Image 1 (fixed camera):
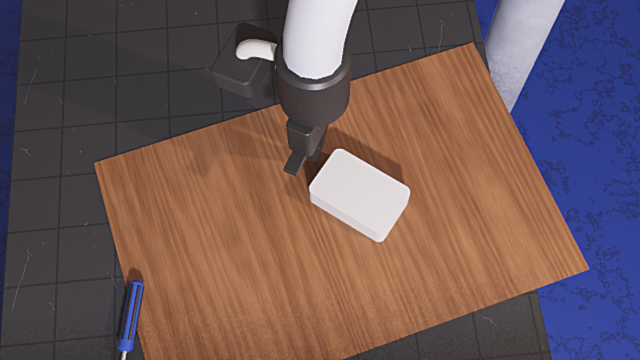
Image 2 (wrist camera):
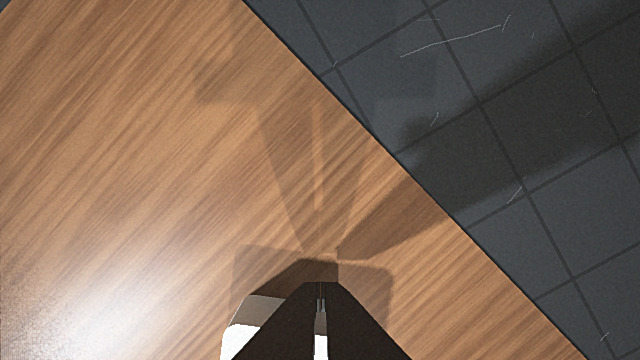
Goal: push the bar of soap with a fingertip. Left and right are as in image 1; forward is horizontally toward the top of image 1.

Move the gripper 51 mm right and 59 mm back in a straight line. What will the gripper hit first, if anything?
The bar of soap
